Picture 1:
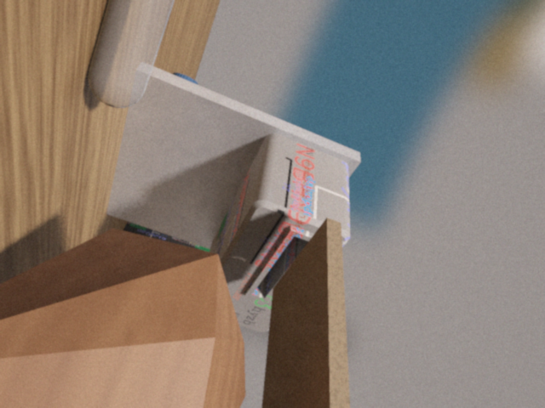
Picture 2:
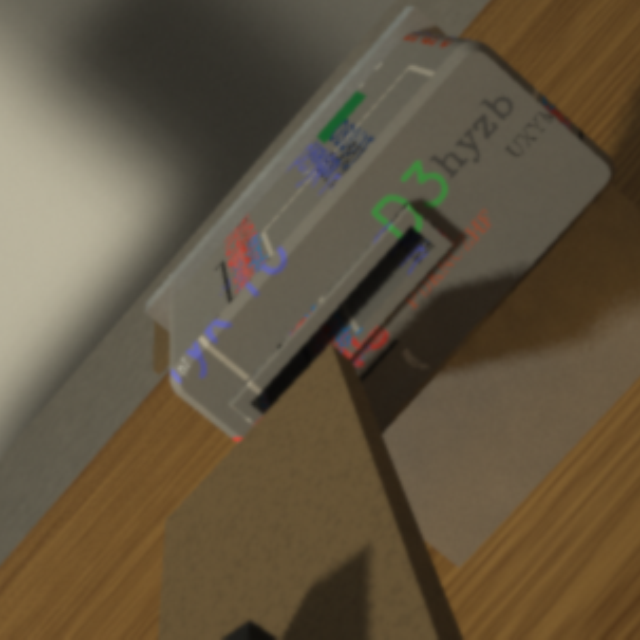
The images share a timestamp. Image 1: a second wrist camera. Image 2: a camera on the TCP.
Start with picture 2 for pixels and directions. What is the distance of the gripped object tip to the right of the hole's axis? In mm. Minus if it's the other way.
-19.2
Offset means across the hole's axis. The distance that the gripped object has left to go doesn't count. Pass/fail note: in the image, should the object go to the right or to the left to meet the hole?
To the right
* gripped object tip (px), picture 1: (304, 258)
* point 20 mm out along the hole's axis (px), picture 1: (272, 317)
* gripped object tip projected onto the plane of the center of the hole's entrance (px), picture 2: (253, 417)
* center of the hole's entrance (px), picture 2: (341, 325)
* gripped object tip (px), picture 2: (257, 441)
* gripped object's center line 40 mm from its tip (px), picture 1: (299, 378)
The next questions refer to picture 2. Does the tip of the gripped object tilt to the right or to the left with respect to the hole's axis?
right
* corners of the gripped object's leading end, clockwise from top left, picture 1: (326, 217), (341, 222), (285, 291), (273, 287)
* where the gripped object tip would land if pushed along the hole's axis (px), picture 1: (305, 237)
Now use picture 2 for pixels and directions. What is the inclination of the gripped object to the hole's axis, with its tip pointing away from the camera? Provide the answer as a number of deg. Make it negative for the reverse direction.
-0.1
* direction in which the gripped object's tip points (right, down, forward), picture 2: [-0.01, -0.16, 0.99]
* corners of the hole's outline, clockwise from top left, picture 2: (411, 225), (435, 246), (274, 423), (249, 404)
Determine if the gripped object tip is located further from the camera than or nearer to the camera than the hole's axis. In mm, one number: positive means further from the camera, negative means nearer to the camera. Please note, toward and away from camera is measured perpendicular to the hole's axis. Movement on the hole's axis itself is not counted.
10.3
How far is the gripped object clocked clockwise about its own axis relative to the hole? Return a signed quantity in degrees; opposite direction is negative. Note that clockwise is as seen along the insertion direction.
0.4
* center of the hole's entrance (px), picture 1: (278, 270)
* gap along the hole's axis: 9.0 mm
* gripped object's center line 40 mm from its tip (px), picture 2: (277, 596)
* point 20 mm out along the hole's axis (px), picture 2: (365, 371)
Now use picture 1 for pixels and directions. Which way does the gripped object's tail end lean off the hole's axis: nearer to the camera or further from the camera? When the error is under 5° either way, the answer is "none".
none
